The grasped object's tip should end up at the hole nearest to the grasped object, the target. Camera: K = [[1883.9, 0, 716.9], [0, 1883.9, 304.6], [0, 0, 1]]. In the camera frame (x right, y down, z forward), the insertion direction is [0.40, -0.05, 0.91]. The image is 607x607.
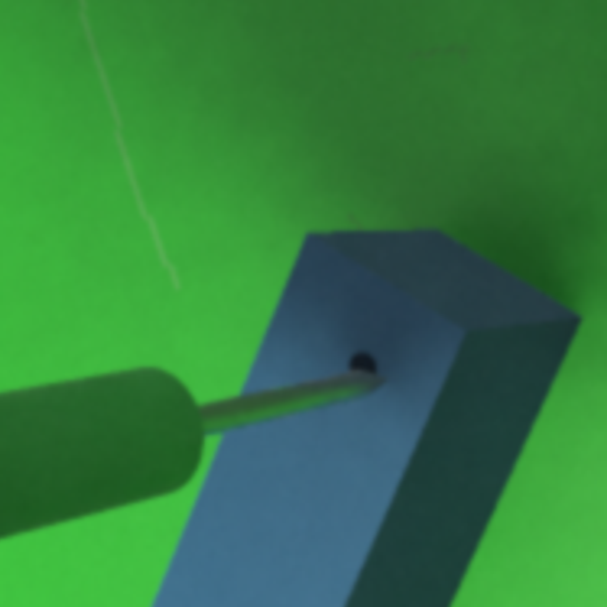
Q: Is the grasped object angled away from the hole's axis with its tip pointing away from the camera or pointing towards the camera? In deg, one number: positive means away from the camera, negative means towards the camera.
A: -2
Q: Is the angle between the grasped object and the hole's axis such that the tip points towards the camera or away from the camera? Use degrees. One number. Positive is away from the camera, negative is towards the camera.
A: -2
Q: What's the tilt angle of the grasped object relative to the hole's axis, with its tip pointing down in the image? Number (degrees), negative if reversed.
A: -2
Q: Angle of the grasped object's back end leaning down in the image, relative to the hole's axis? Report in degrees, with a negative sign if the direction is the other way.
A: 2
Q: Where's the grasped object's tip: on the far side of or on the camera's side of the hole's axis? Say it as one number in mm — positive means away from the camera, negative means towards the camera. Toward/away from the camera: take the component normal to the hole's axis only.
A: -3.3
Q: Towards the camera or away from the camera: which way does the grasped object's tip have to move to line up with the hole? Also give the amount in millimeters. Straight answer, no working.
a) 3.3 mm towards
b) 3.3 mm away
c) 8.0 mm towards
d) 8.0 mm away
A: b
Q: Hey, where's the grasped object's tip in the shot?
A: [385, 379]
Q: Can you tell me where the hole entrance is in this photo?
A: [362, 368]
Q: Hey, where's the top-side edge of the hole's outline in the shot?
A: [360, 351]
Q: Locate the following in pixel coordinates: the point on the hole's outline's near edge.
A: [377, 366]
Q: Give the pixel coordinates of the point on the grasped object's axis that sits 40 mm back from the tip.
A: [46, 454]
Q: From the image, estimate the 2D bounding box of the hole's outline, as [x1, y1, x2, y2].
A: [348, 351, 377, 385]
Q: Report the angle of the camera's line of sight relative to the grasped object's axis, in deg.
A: 36°
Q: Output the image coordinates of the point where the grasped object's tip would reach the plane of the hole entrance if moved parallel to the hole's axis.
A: [395, 377]
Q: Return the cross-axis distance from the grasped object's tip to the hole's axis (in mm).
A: 3.5 mm
